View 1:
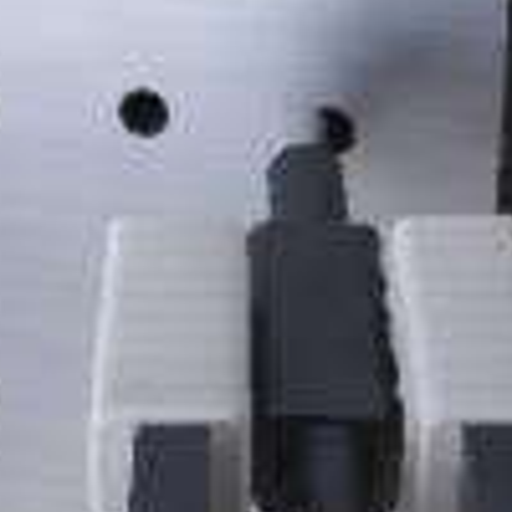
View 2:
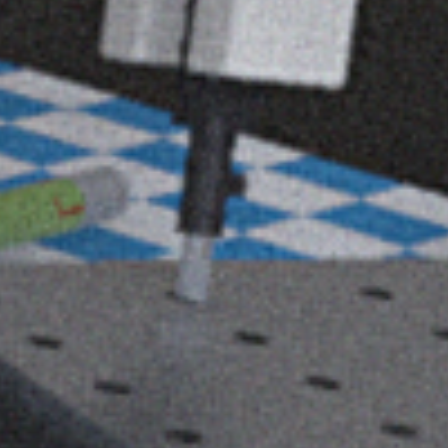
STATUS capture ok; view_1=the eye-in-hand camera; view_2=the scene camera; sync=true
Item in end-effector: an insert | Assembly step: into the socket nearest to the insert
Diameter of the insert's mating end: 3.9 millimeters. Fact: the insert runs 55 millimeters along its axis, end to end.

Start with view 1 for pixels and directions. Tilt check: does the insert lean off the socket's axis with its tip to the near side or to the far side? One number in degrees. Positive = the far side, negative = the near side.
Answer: -1
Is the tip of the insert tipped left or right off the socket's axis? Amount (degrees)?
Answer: 12° left
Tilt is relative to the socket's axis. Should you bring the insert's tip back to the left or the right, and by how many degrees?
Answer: The right, 12°
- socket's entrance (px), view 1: (329, 132)
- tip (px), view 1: (301, 127)
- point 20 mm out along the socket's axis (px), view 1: (292, 242)
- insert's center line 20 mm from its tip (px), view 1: (311, 258)
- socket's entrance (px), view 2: (182, 296)
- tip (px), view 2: (189, 298)
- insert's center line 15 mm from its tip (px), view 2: (206, 183)
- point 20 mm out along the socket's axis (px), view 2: (211, 148)
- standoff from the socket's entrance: 0.5 mm
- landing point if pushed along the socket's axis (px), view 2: (189, 302)
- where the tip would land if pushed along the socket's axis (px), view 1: (302, 124)
